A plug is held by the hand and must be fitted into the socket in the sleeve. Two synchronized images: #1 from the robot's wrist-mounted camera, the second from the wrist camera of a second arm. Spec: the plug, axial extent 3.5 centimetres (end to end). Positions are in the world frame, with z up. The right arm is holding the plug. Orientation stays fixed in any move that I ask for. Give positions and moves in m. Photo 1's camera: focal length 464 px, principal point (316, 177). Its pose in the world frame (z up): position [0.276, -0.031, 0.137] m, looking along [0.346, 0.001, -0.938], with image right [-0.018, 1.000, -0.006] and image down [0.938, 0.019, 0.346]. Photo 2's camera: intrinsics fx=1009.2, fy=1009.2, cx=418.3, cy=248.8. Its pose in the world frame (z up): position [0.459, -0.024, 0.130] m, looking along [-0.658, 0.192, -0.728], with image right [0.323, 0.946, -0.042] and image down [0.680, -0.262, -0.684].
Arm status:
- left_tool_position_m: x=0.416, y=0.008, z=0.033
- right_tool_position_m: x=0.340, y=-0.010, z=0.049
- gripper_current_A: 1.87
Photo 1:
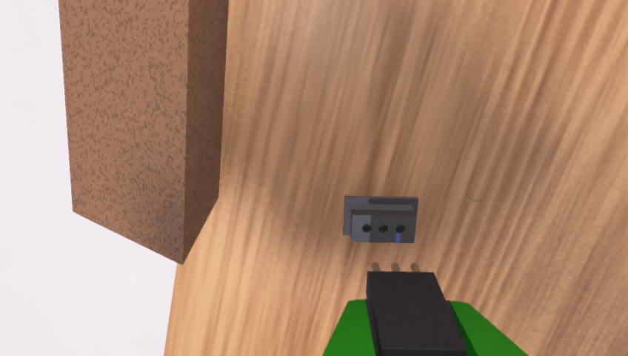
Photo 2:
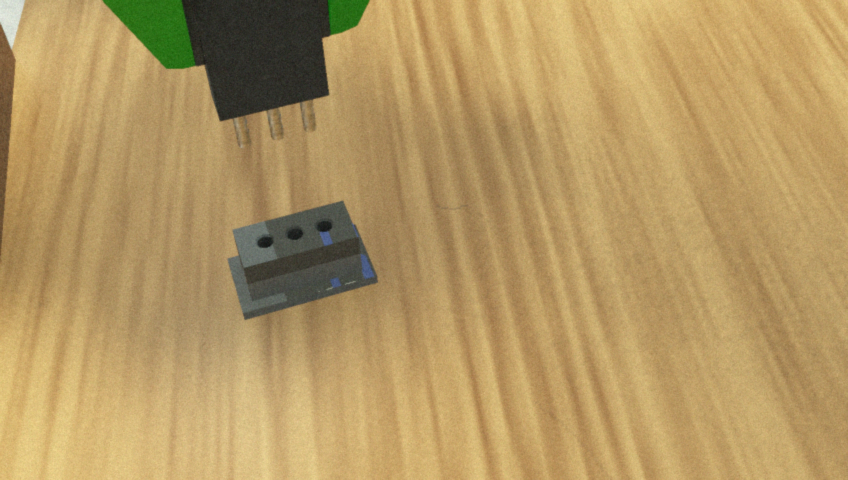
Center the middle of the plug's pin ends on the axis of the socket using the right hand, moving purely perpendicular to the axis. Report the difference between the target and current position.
x=0.000, y=0.000, z=0.000
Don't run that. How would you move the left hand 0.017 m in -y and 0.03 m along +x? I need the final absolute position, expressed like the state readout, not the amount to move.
x=0.446, y=-0.009, z=0.033
